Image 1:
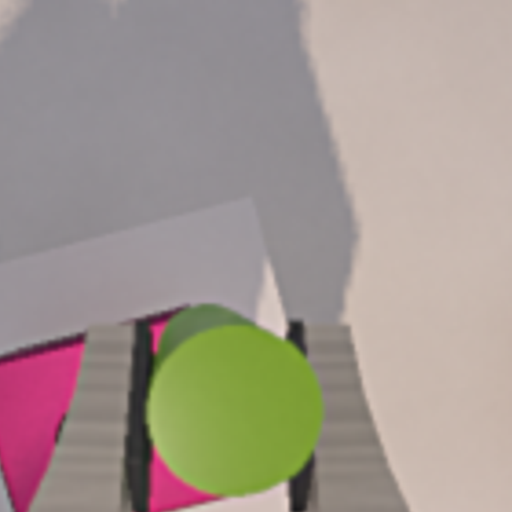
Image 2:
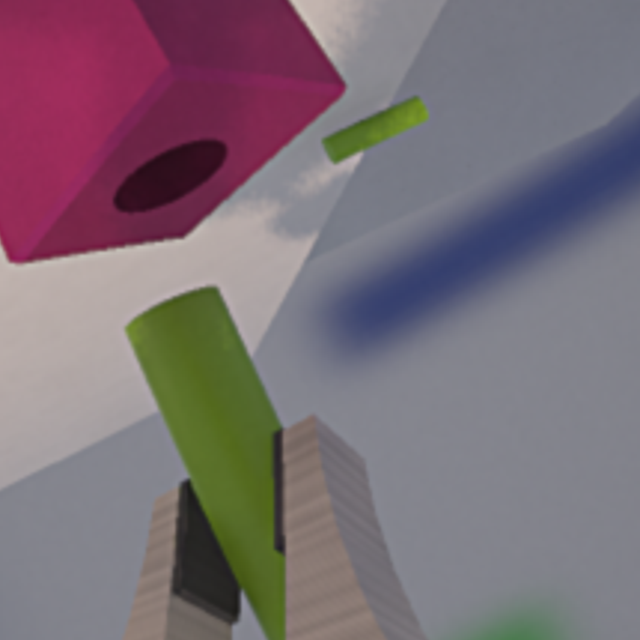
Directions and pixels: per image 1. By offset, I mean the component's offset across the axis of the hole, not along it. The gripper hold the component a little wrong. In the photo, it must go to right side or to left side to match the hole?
Left side
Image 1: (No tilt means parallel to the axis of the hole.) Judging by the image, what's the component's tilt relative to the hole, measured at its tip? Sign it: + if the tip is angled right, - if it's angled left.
-3°
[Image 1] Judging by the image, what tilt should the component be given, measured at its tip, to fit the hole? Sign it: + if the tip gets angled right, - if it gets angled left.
3°
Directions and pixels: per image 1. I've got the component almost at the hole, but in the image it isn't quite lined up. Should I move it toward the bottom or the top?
bottom
